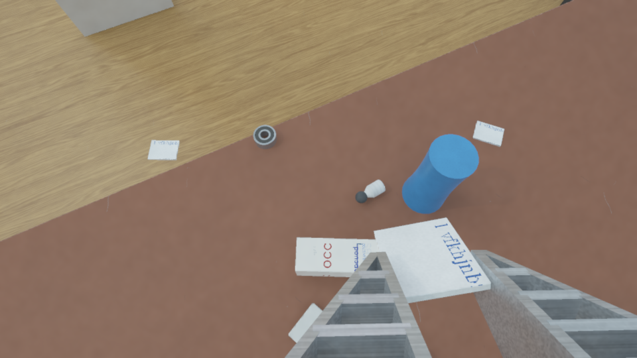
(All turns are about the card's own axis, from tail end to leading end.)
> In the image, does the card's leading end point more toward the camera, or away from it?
away
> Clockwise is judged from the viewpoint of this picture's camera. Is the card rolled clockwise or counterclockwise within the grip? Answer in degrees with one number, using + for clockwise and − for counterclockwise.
-11
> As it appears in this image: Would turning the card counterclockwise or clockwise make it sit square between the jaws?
clockwise
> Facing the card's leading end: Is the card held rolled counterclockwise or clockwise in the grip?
clockwise
